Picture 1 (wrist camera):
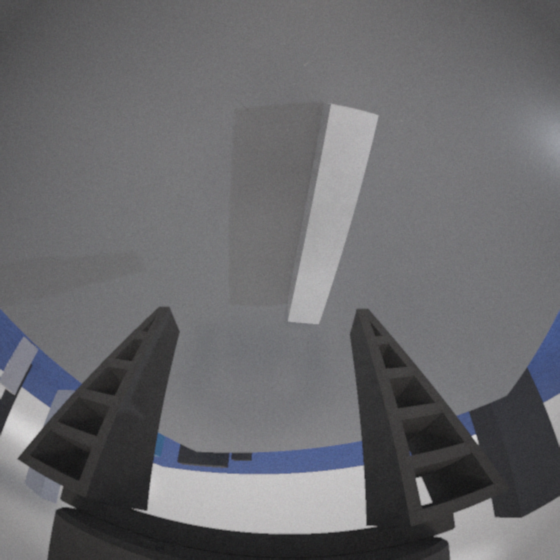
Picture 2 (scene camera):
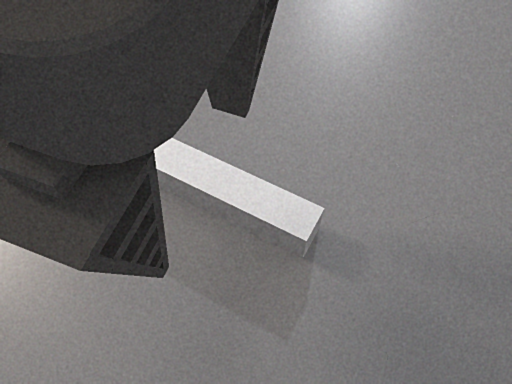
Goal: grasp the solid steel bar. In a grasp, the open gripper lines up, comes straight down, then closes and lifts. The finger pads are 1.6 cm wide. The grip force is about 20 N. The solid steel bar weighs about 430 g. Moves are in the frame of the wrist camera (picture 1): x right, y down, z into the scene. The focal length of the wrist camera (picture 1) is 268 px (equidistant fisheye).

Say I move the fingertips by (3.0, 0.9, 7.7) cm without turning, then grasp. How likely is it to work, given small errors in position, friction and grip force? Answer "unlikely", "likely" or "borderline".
borderline
